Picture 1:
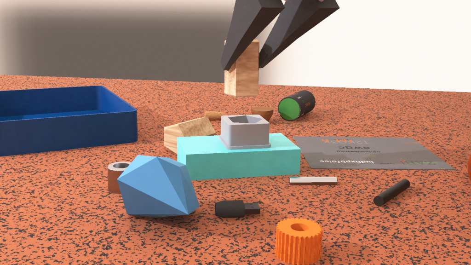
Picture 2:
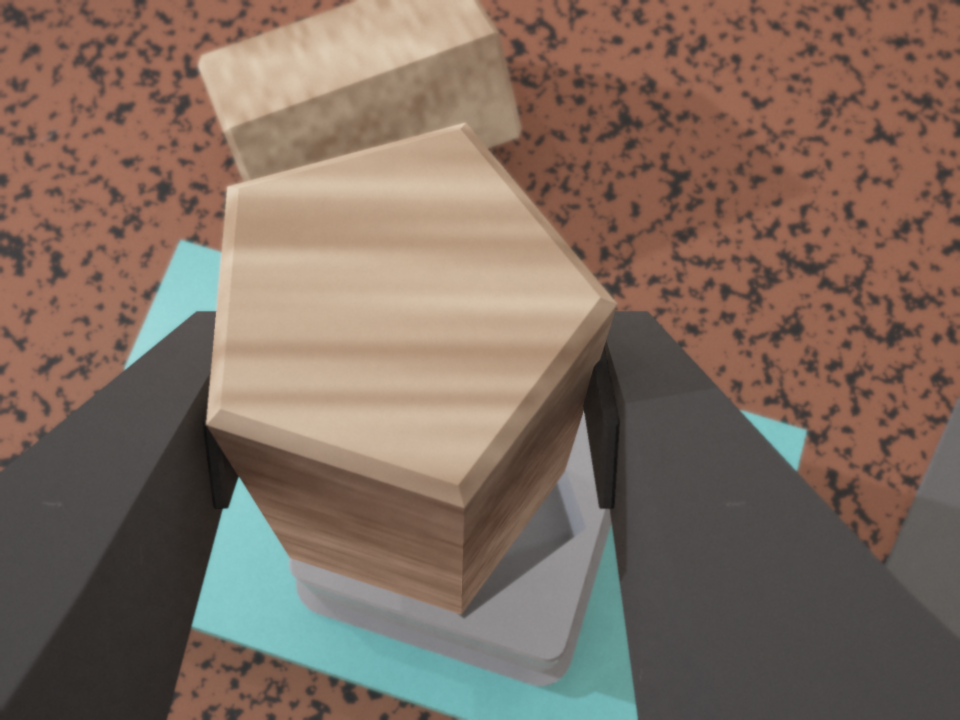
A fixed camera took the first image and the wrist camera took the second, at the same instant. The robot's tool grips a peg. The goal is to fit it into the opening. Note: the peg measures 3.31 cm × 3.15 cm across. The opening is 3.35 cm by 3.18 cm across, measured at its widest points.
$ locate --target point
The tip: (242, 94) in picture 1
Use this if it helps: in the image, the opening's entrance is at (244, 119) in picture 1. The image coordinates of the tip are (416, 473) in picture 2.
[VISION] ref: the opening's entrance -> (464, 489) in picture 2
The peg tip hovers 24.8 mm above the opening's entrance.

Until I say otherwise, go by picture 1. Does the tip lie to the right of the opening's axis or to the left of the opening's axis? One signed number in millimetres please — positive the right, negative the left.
-2.7

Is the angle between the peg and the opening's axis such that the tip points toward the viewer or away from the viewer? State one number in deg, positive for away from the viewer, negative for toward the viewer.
-3

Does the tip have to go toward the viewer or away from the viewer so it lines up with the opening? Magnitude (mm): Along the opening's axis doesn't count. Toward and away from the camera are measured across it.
away, 5.8 mm

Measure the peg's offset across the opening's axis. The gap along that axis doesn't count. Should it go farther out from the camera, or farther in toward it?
Farther out from the camera, 5.8 mm.

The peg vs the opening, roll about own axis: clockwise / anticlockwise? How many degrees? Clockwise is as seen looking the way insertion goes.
anticlockwise, 18°

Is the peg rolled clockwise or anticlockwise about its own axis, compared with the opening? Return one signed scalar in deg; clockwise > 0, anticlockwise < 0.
-18
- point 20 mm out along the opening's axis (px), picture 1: (245, 98)
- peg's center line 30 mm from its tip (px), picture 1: (243, 62)
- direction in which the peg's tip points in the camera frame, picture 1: [-0.01, 0.98, 0.20]
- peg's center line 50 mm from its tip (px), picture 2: (396, 298)
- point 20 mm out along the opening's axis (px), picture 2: (462, 455)
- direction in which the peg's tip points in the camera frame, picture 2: [-0.02, 0.36, 0.93]
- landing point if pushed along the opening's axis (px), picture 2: (425, 513)
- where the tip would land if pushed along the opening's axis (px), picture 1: (242, 120)

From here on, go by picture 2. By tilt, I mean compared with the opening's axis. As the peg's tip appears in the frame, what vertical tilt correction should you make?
Tip tilted up

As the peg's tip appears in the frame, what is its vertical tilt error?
Tip tilted down

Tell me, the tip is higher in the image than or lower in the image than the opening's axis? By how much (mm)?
lower, 3.4 mm
